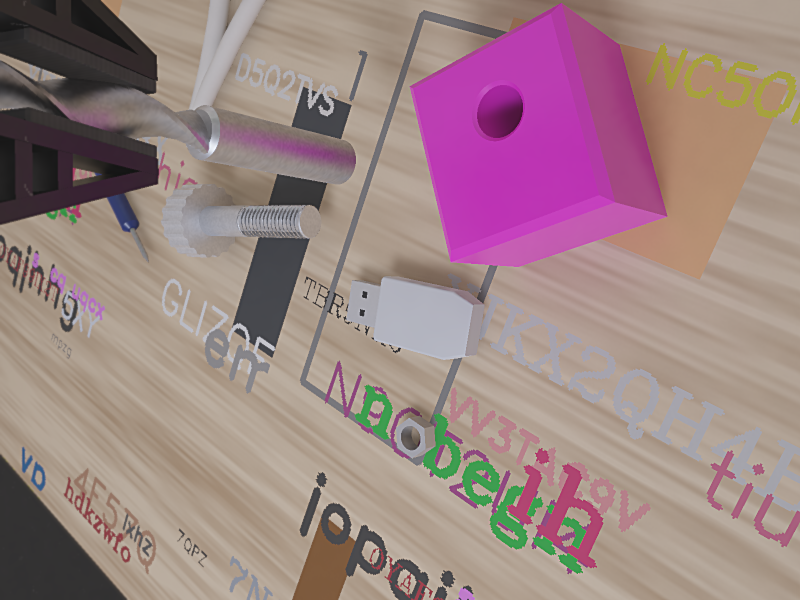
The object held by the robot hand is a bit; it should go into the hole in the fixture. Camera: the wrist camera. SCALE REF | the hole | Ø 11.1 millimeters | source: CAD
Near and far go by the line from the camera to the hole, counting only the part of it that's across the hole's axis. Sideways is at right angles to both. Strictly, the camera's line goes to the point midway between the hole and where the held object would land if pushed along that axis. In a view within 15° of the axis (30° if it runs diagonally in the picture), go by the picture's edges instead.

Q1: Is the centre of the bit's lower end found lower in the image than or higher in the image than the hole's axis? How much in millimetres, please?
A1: 20.5 mm lower
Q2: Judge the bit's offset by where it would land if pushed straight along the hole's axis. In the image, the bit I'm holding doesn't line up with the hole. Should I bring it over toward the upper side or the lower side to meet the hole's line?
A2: upper
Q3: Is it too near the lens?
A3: No
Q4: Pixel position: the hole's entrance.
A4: (497, 110)
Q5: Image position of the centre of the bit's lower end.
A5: (341, 162)
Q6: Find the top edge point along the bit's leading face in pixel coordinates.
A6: (346, 145)
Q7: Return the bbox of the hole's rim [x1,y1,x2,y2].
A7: [475, 84, 521, 137]
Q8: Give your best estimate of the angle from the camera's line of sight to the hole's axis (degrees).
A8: 32
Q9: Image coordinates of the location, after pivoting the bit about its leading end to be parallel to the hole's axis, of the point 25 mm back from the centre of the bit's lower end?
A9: (266, 146)
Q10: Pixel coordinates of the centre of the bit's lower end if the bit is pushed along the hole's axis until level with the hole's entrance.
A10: (342, 162)
